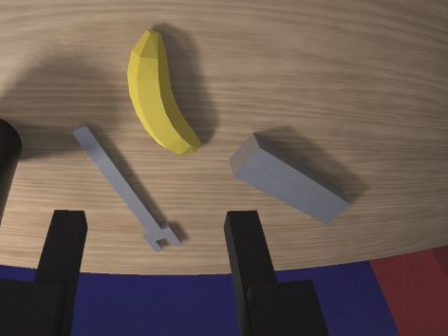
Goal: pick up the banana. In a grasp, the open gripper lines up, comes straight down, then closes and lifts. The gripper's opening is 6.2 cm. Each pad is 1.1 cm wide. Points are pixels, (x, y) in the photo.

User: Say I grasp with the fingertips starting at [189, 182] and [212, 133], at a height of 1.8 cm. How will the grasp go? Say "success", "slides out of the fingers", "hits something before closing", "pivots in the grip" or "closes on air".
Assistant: closes on air
